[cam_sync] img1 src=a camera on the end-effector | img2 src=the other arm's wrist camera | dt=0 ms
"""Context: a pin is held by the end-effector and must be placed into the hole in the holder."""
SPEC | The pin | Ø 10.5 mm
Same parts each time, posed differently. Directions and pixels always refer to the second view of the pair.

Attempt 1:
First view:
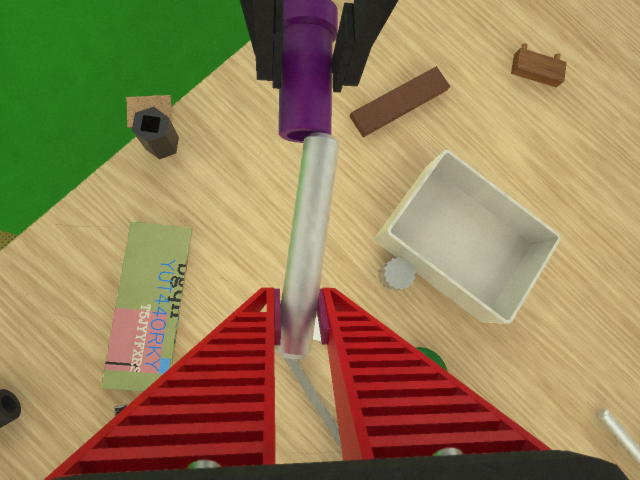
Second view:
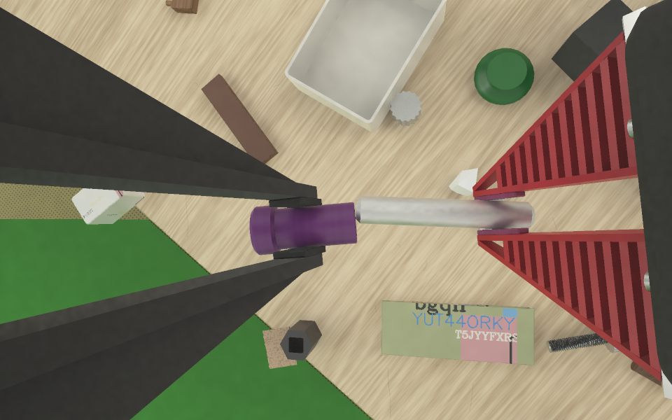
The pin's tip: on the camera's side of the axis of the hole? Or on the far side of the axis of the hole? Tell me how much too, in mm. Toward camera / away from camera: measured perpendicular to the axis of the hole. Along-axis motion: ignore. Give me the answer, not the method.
2 mm to the camera's side
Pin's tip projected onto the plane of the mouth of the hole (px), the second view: (354, 209)

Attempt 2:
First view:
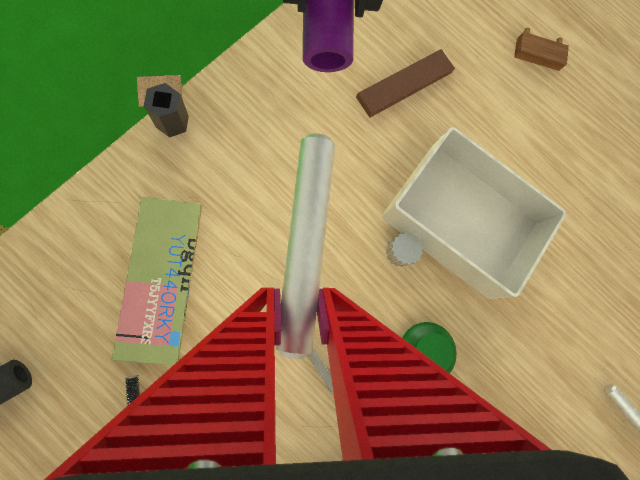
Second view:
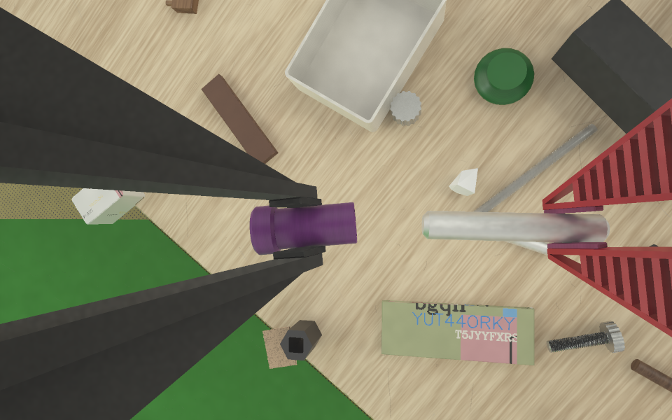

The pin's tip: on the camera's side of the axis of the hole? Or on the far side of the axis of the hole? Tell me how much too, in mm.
2 mm to the camera's side
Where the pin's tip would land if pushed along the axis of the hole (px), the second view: (356, 230)

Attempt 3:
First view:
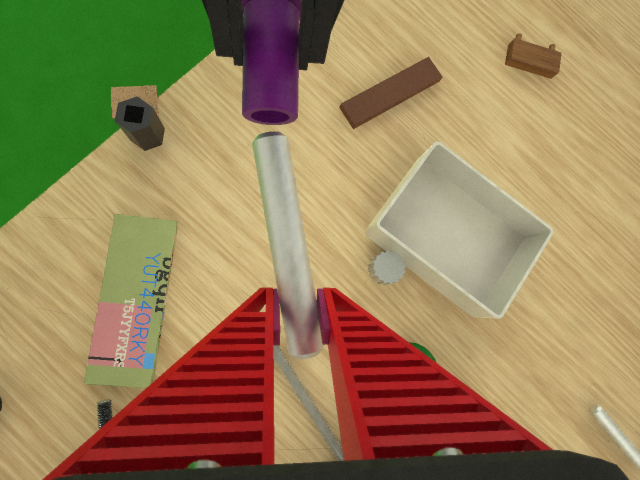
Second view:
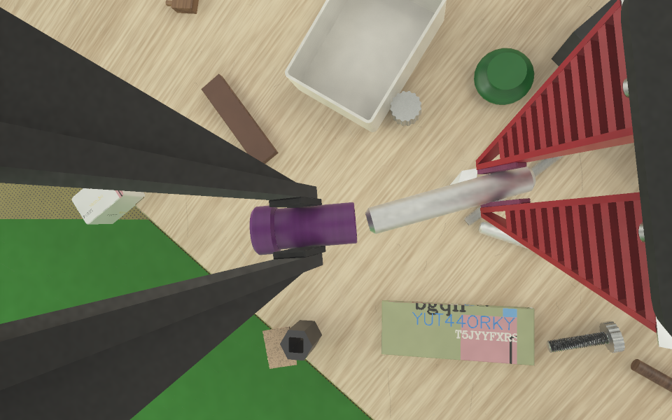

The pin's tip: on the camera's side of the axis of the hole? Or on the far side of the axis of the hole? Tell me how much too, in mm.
2 mm to the far side
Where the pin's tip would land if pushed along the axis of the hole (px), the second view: (355, 223)

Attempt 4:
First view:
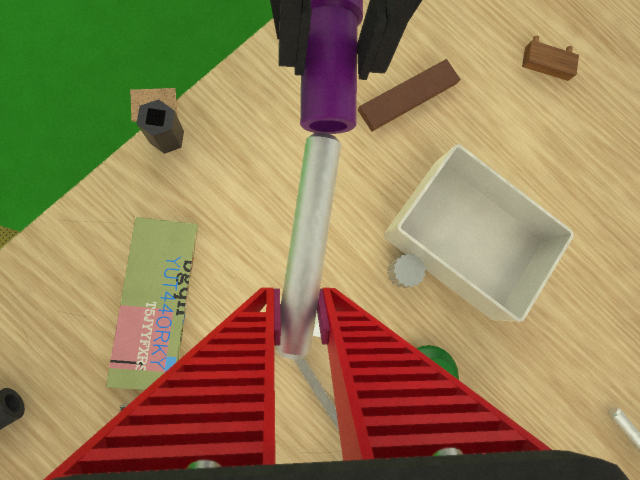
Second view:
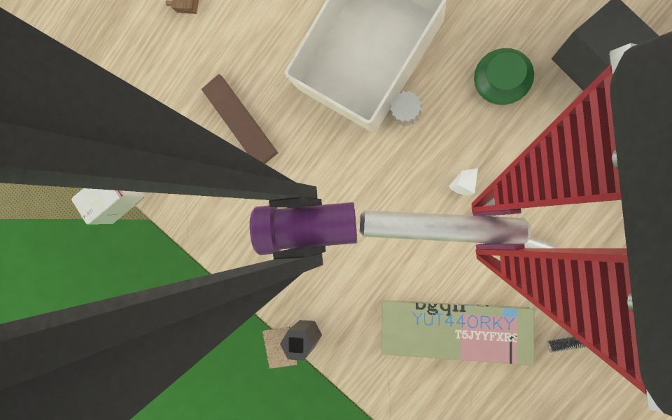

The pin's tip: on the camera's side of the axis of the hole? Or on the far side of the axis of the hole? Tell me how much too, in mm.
5 mm to the far side
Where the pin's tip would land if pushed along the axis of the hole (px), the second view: (355, 223)

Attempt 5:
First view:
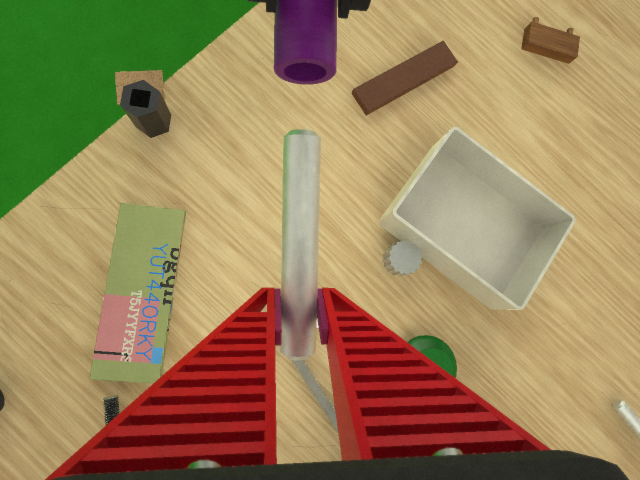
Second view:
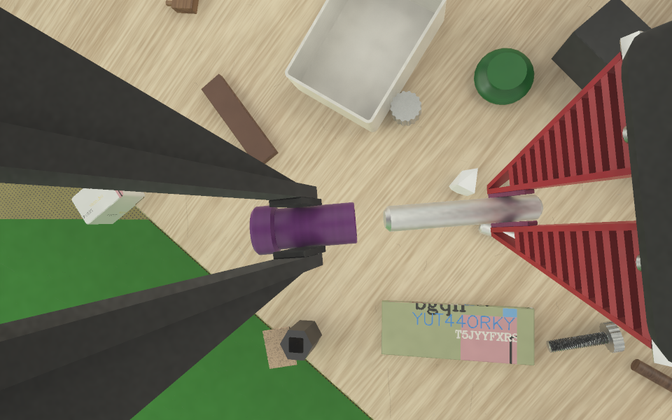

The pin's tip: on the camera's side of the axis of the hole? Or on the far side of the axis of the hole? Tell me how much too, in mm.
12 mm to the far side
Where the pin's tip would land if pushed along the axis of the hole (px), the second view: (356, 221)
